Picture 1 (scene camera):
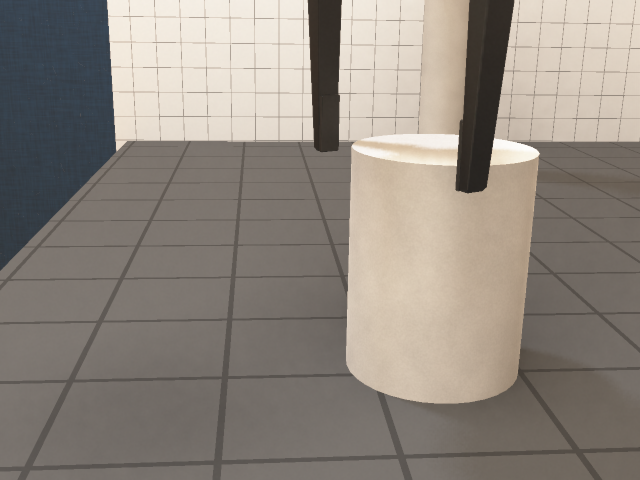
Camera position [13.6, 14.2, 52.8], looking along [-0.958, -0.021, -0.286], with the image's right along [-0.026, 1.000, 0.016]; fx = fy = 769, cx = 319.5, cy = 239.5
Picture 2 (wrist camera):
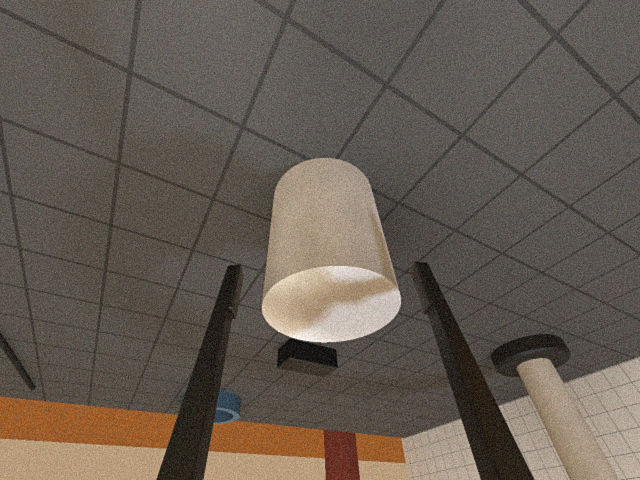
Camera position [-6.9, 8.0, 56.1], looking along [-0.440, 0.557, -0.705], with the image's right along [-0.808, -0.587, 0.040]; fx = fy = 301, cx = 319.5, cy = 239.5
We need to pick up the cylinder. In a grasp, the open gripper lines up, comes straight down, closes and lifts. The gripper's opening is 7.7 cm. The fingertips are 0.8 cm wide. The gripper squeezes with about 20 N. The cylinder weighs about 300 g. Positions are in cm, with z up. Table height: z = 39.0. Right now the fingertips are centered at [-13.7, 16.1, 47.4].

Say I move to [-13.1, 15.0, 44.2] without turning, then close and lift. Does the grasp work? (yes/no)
no

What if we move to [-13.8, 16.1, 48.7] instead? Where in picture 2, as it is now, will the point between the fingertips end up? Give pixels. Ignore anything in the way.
[332, 293]

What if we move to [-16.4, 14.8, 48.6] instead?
[396, 296]
